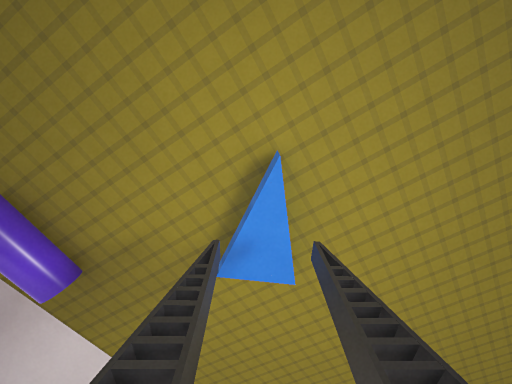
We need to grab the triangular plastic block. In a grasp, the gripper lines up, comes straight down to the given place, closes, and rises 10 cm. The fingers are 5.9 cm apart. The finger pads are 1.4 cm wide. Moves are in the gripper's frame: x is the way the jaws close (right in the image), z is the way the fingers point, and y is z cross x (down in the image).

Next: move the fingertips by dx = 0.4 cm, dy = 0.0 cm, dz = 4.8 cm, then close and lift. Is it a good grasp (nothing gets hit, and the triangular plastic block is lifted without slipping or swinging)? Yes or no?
Yes

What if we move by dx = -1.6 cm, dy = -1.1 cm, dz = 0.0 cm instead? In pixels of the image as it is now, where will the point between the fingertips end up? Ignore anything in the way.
(241, 234)

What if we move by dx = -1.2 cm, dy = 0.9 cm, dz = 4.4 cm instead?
(248, 225)
